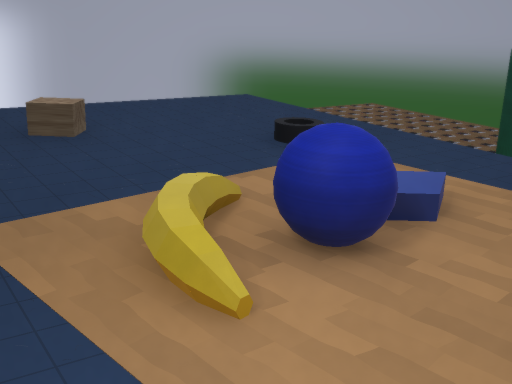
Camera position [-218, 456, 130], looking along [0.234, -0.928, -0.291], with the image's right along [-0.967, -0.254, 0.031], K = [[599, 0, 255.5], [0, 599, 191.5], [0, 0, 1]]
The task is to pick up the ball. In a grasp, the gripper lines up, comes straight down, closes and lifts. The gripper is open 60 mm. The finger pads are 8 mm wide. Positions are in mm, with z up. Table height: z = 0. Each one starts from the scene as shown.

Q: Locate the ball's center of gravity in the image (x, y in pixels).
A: [334, 184]

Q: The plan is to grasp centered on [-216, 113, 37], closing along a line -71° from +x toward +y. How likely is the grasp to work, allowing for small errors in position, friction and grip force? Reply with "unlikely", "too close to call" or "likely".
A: unlikely

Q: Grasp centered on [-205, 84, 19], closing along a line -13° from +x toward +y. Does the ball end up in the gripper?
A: No
